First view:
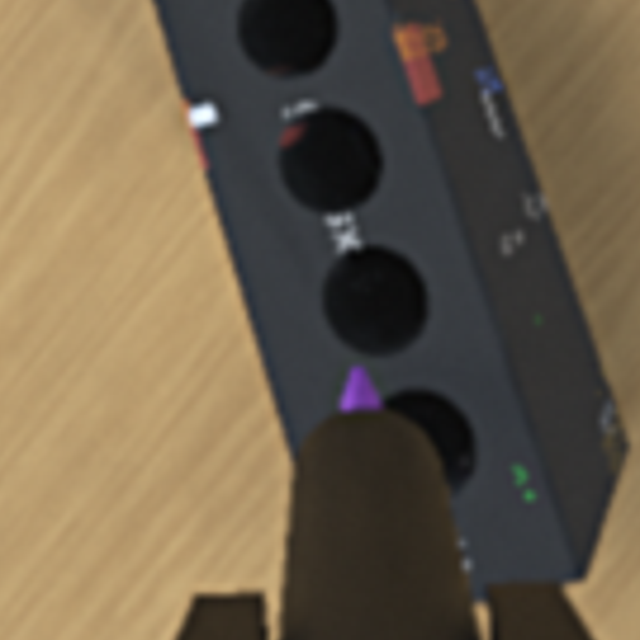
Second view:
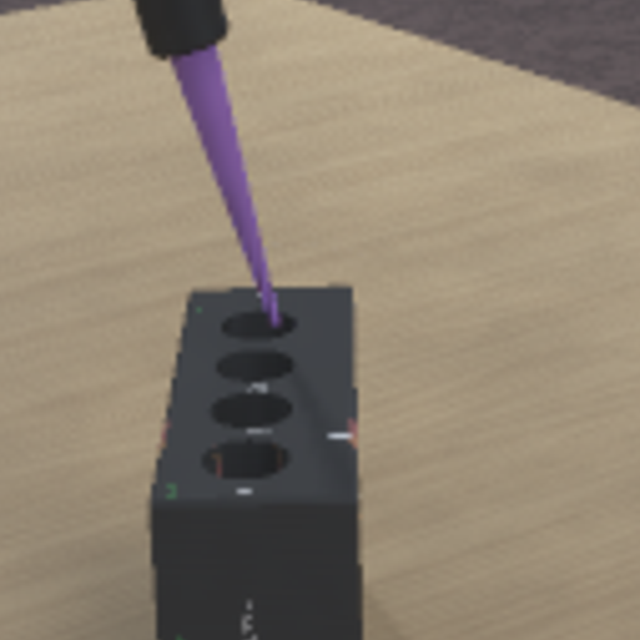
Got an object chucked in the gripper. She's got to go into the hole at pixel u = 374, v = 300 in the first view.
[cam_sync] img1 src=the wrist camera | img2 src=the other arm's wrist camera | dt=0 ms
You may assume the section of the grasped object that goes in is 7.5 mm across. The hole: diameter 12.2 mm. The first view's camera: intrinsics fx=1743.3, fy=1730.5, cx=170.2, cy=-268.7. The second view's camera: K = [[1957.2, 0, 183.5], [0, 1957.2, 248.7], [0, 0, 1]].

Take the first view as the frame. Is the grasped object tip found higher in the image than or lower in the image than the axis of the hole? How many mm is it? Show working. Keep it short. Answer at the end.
Tip at [358, 373], hole at [374, 300]
Gap along the axis ≈ 4.1 mm
Pushed straight in, it lands at [367, 365]
Its miss has a component of 65.8 px toward the bottom of the picture
Scale that way ≈ 9.31 px/mm
Offset = 65.8 / 9.31 = 7.1 mm
Final answer: 7.1 mm lower
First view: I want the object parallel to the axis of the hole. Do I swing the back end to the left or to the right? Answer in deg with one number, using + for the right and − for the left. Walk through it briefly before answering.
Tip at [358, 373]
50 mm back along its center line: [368, 499]
If it were straight, that would be at [219, 507]
The difference has a component of 145.1 px to the right
At about 12.04 px/mm, that's 145.1 / 12.04 = 12.1 mm
Its back end leans asin(12.1 / 50) = 14° that way, so its tip points to the left
Final answer: -14
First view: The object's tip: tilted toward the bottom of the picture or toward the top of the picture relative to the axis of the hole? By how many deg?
2° down
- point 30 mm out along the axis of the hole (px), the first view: [305, 357]
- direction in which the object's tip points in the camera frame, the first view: [0.09, 0.16, 0.98]
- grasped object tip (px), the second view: [275, 323]
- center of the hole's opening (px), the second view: [255, 365]
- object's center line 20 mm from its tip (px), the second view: [239, 204]
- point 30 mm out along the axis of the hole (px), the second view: [246, 178]
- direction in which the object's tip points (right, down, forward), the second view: [0.29, 0.92, 0.27]
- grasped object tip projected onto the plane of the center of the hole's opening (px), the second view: [276, 348]
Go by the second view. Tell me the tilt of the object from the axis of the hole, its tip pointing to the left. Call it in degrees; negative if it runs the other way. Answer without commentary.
-14
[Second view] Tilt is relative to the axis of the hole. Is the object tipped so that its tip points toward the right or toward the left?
Its tip points toward the right.
